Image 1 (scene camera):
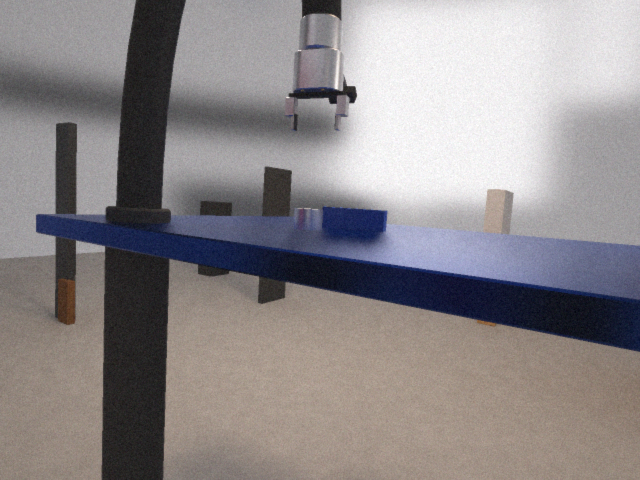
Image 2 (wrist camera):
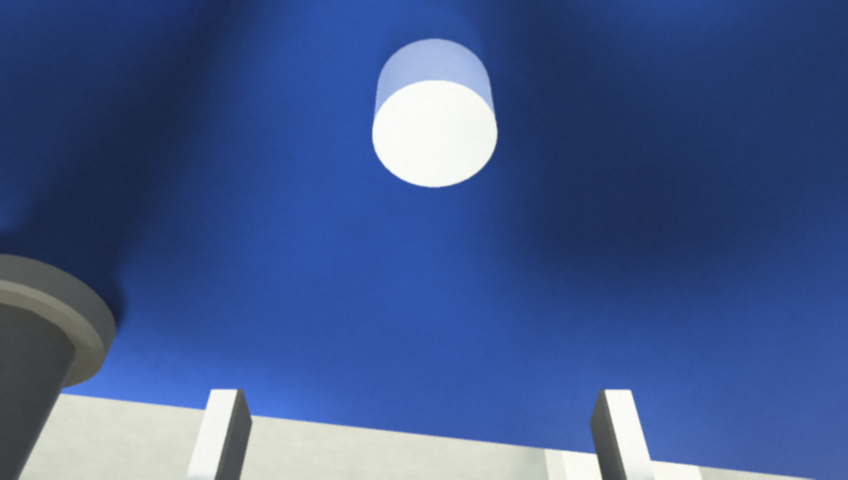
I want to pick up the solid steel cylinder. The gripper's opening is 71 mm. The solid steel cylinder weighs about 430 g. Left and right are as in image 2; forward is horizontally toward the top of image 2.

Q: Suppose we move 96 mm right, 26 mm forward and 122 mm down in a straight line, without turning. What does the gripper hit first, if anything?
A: Nothing
